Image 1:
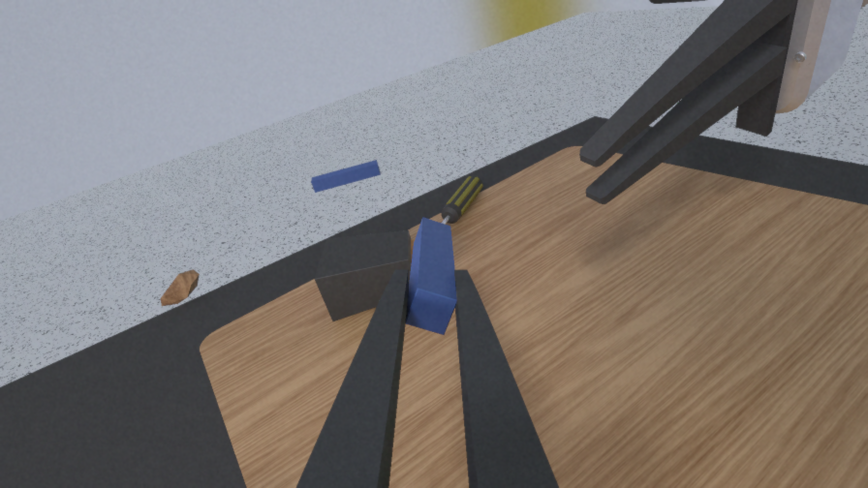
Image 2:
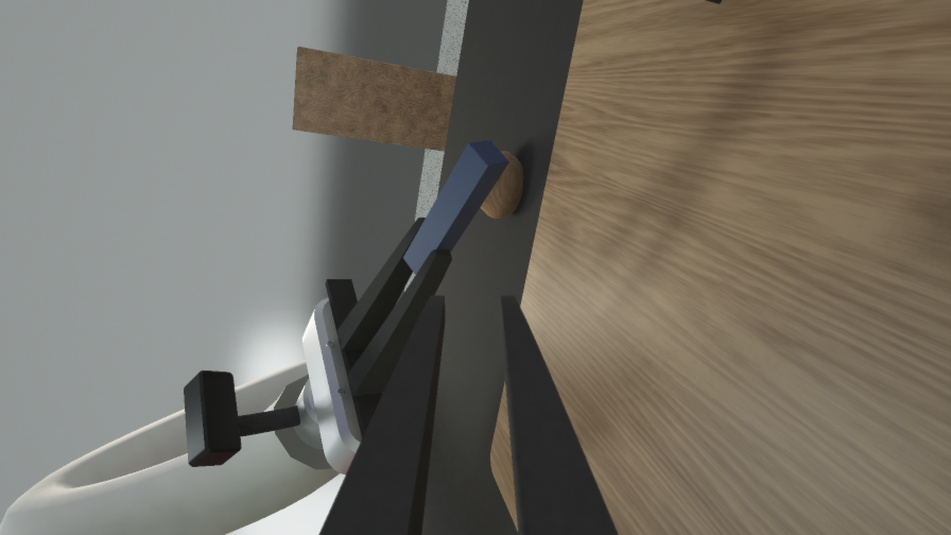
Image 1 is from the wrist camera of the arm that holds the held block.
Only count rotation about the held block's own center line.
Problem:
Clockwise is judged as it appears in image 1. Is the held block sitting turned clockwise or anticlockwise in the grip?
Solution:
Clockwise
